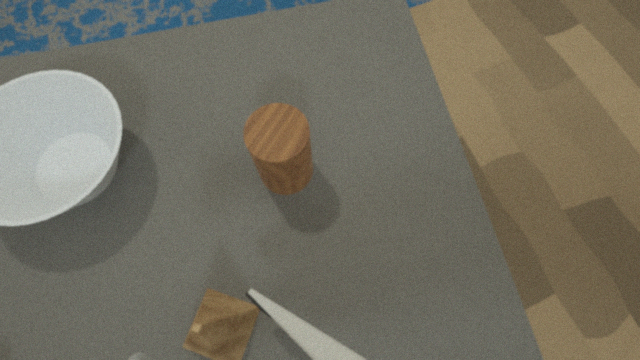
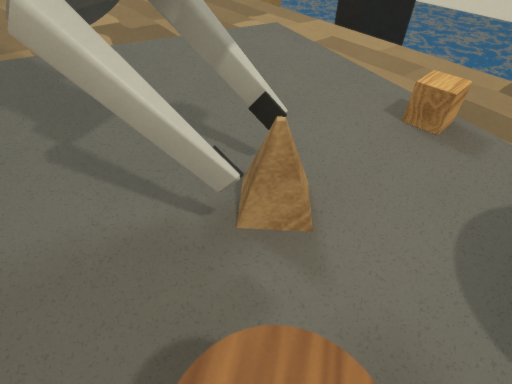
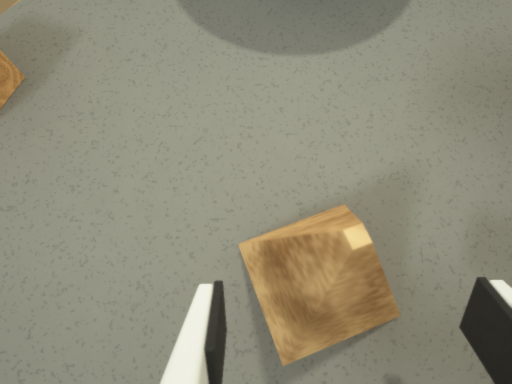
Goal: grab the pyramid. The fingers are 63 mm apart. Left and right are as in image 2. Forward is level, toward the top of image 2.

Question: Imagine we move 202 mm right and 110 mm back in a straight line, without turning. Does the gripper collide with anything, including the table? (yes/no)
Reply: yes
